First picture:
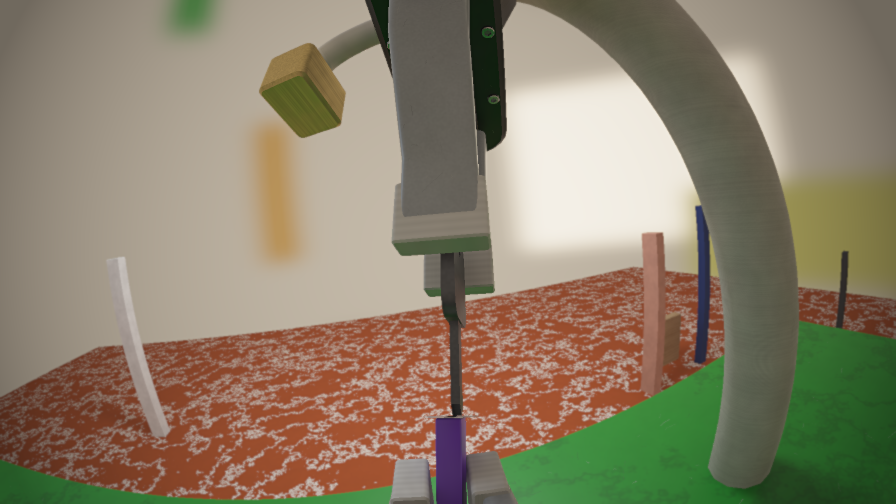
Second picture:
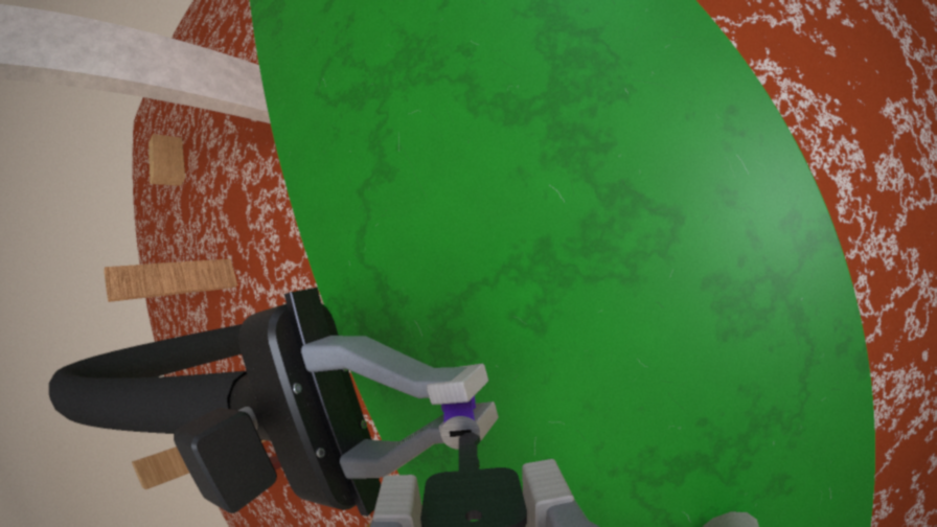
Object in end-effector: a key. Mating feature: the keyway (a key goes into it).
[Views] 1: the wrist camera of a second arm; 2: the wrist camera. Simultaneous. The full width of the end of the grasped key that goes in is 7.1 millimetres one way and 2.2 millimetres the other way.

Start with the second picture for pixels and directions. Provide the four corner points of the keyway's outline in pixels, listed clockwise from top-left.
(449, 431), (471, 428), (471, 435), (449, 437)
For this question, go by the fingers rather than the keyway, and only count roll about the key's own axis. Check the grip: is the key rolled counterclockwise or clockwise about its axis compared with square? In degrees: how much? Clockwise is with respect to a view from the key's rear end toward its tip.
0°
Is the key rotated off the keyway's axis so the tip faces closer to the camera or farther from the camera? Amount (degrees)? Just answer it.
0°
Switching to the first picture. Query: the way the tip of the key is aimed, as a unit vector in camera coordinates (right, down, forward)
[0.01, 0.92, -0.38]
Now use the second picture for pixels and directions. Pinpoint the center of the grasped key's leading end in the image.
(469, 435)
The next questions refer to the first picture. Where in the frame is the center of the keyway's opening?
(451, 416)
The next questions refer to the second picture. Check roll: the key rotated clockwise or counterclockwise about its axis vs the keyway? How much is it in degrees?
0°
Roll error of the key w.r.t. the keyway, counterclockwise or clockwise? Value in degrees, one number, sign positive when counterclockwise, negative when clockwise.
0
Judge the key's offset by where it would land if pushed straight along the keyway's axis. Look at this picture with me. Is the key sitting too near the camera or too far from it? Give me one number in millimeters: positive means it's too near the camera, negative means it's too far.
-1 mm
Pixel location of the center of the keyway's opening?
(460, 433)
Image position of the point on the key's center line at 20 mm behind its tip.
(471, 468)
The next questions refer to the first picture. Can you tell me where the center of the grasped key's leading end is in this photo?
(457, 415)
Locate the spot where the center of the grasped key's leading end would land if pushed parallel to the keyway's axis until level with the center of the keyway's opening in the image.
(457, 416)
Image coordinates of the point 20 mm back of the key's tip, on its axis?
(455, 335)
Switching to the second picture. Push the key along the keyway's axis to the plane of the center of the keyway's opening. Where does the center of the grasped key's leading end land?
(469, 435)
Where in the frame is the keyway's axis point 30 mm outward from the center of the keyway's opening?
(464, 485)
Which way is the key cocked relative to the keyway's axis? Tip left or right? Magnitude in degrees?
2° right
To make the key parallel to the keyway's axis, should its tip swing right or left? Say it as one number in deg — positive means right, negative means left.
-2
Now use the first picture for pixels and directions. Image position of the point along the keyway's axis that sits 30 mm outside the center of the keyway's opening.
(449, 295)
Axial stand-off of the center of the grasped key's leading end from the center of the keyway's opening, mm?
0 mm
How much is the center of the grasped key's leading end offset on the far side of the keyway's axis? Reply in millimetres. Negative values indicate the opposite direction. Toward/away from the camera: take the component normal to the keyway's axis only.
3
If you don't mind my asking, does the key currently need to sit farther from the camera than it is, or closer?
closer
